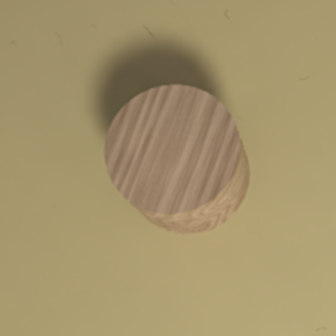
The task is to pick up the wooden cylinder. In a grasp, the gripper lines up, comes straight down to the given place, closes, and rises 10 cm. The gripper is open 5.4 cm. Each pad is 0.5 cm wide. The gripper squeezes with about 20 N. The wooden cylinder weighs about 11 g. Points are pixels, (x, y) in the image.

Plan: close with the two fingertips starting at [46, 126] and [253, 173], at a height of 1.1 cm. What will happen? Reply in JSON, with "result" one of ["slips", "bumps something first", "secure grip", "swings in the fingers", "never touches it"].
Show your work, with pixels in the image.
Way in: clear.
The fingers overlap it by 1.1 cm from their tips.
Width at the pads: 3.1 cm
Once gripped, the pads press on it head-on.
Weight: about 11 g
Center of mass: [181, 162], 0.2 cm horizontally from the middle of where it's gripped
The pads can hold that.
Answer: {"result": "secure grip"}
